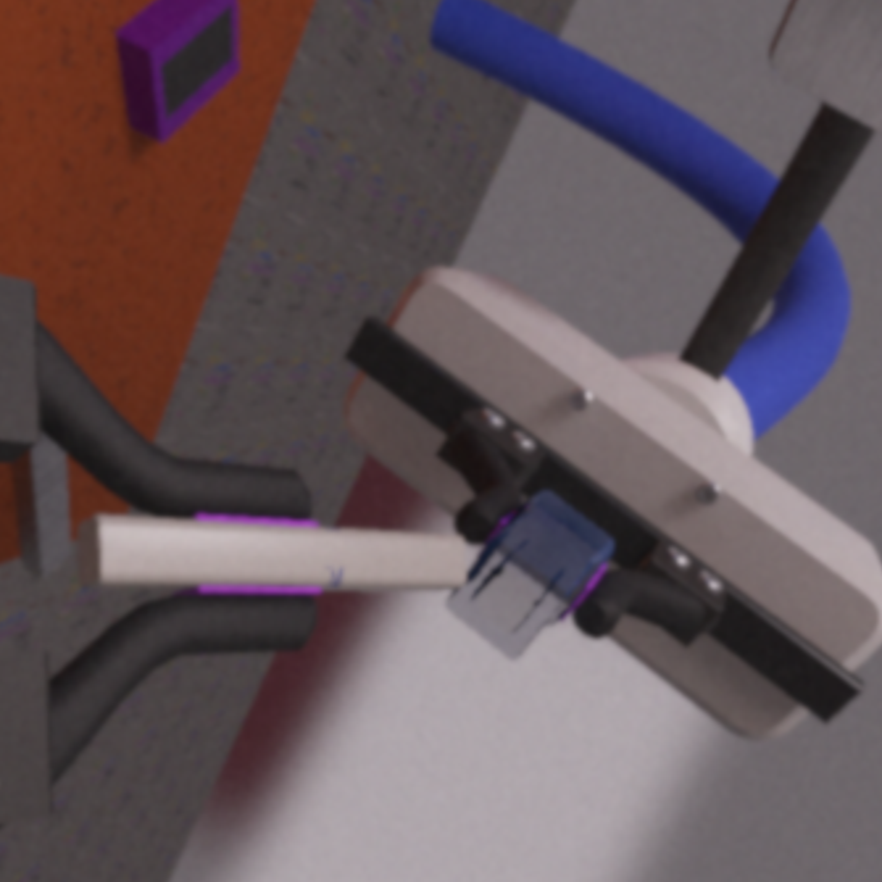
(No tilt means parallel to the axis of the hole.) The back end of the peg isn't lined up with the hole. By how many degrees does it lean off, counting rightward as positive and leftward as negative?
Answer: -31.0°
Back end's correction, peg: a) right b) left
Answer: a
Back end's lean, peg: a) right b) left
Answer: b
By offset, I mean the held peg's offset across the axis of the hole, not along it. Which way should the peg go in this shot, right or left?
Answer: It should go right.
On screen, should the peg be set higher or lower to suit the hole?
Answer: lower
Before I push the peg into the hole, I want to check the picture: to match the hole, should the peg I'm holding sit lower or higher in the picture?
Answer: lower
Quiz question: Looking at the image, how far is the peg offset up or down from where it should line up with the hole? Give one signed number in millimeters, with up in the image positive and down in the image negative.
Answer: +6.0 mm
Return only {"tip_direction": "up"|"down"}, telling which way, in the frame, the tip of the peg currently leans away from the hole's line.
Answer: {"tip_direction": "down"}
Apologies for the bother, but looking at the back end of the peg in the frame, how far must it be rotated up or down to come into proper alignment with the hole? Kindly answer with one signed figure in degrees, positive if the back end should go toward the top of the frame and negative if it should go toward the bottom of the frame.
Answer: -10.4°
